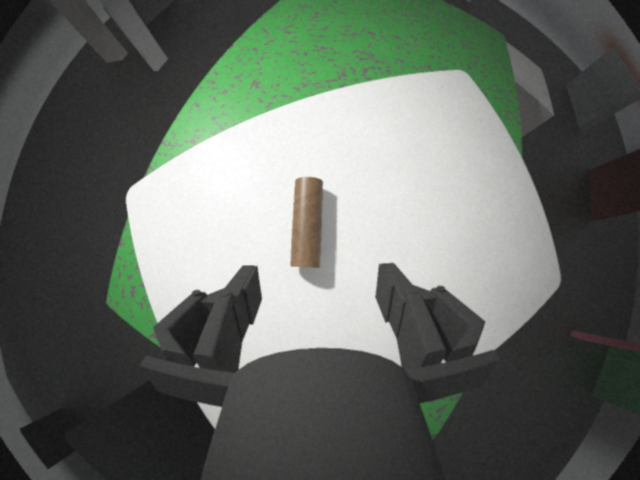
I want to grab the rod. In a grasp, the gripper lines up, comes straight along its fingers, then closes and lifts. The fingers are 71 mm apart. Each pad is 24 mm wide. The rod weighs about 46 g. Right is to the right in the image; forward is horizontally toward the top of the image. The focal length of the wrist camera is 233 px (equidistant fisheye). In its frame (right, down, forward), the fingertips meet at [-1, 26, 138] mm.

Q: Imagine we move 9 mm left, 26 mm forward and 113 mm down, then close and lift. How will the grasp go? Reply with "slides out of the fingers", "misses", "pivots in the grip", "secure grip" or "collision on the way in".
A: secure grip

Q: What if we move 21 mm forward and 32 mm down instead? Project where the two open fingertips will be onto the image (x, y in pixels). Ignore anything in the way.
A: [271, 250] and [365, 249]

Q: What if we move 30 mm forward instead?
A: [260, 234] and [376, 232]
